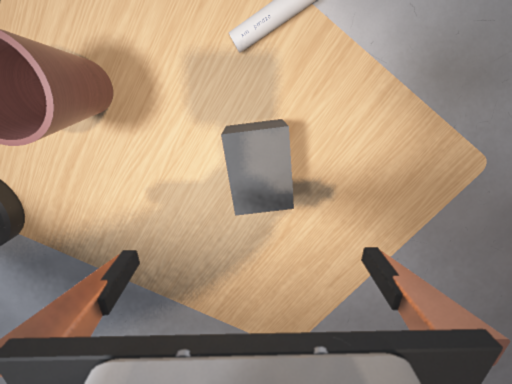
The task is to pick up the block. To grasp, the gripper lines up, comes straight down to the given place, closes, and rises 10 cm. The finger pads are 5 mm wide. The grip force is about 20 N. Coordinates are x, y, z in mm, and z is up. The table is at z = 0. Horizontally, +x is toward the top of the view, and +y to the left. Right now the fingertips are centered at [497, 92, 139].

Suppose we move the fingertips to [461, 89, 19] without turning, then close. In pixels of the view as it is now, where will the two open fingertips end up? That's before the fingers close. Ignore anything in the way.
[201, 206] and [307, 205]

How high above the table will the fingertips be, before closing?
19 mm

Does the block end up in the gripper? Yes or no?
No
